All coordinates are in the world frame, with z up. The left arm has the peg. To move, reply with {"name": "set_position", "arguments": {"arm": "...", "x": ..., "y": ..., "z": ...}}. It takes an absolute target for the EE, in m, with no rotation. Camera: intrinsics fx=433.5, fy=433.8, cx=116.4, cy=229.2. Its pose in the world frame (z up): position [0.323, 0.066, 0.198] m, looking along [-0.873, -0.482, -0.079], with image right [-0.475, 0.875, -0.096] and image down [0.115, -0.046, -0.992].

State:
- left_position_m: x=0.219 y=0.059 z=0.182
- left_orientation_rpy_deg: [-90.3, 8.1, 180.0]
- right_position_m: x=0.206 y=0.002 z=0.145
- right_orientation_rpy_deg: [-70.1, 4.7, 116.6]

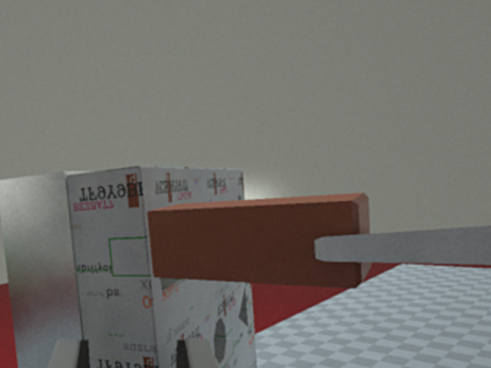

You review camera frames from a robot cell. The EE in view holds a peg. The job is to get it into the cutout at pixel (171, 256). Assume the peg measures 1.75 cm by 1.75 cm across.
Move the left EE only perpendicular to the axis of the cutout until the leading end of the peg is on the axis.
{"name": "set_position", "arguments": {"arm": "left", "x": 0.190, "y": 0.059, "z": 0.172}}
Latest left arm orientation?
[-90.3, 8.1, 180.0]
